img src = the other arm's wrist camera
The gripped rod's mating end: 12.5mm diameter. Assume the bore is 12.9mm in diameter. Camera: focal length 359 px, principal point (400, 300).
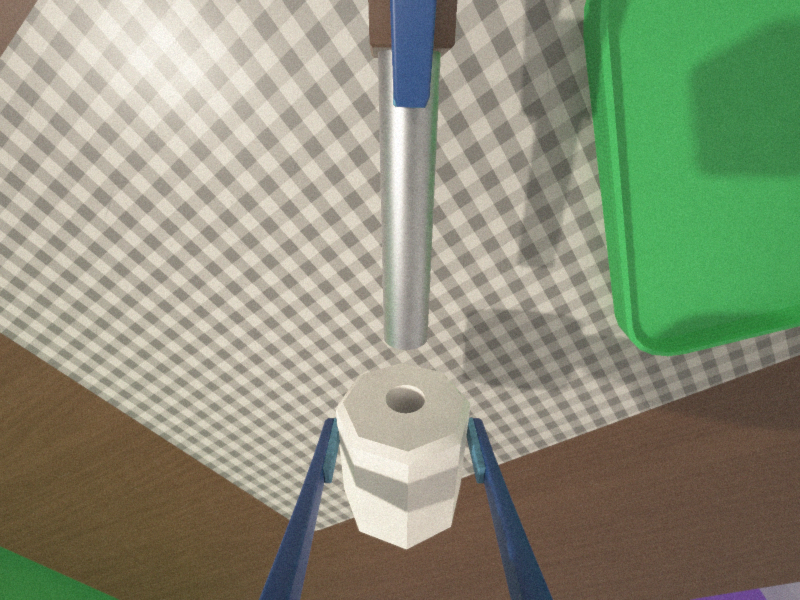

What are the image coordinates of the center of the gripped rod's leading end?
(405, 337)

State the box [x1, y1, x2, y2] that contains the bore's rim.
[385, 385, 425, 413]

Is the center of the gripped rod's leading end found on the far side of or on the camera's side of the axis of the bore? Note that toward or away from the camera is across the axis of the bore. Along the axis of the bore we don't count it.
camera's side

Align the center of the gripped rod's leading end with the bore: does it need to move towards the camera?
no

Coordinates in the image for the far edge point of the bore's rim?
(405, 385)

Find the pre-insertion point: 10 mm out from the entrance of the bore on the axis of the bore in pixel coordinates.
(405, 374)

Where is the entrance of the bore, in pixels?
(405, 398)

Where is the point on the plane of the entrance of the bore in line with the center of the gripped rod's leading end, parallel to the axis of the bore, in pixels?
(404, 402)

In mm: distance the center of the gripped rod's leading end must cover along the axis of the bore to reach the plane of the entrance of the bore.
25.1 mm

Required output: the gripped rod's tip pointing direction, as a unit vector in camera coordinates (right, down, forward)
[0.00, 0.88, 0.47]

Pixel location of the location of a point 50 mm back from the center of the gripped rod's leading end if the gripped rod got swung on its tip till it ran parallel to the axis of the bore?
(408, 148)
